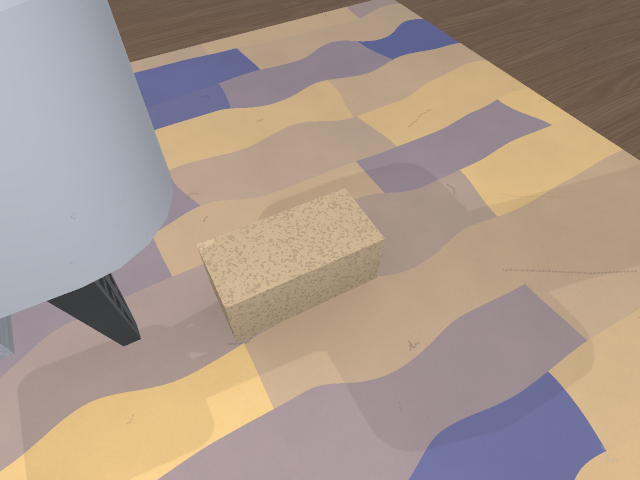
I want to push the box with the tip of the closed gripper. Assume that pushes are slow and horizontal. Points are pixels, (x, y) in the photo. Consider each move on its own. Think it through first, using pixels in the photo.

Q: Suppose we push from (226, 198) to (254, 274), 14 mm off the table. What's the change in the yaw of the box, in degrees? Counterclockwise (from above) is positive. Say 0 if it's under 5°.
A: Center of mass: (292, 262)
Looking along the push, its line passes 16 mm right of the center of mass.
Pushing on the right turns it counterclockwise.
Answer: 29

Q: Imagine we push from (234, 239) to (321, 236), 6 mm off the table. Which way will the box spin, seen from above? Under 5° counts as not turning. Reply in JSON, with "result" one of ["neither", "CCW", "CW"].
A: Center of mass: (292, 262)
Looking along the push, its line passes 19 mm left of the center of mass.
Pushing on the left turns it clockwise.
Answer: {"result": "CW"}

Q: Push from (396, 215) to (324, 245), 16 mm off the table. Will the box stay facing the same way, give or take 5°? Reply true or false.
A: Center of mass: (292, 262)
The line of the push goes through the center of mass.
That leaves almost no lever to turn it.
Answer: true

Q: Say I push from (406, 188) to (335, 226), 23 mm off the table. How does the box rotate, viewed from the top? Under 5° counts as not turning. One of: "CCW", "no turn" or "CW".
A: Center of mass: (292, 262)
The line of the push goes through the center of mass.
That leaves almost no lever to turn it.
Answer: no turn

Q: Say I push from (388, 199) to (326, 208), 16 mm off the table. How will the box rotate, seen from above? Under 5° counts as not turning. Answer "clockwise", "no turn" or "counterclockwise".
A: Center of mass: (292, 262)
Looking along the push, its line passes 23 mm right of the center of mass.
Pushing on the right turns it counterclockwise.
Answer: counterclockwise

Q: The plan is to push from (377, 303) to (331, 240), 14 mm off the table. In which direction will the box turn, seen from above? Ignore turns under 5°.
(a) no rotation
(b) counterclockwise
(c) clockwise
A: Center of mass: (292, 262)
Looking along the push, its line passes 19 mm right of the center of mass.
Pushing on the right turns it counterclockwise.
Answer: b
